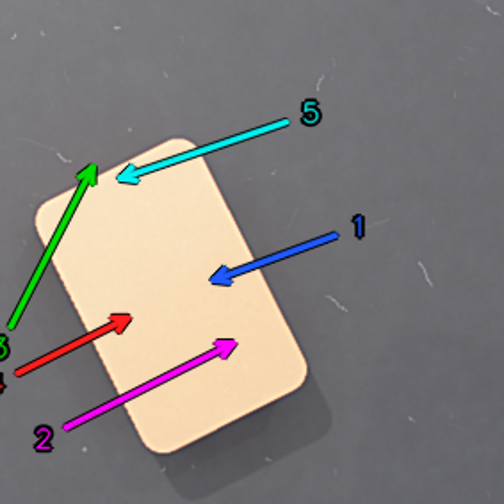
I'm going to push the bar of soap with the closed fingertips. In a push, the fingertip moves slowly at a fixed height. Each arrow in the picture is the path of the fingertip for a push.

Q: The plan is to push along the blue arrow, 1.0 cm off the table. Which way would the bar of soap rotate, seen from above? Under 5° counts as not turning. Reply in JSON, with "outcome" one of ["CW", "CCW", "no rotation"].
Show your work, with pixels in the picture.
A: The push goes from [335, 235] to [213, 280].
In the picture, it goes mostly left.
The center of mass is at [166, 294].
The push's line passes through the center of mass.
Pushing left, through the center of mass, slides it with almost no turn.
Answer: {"outcome": "no rotation"}
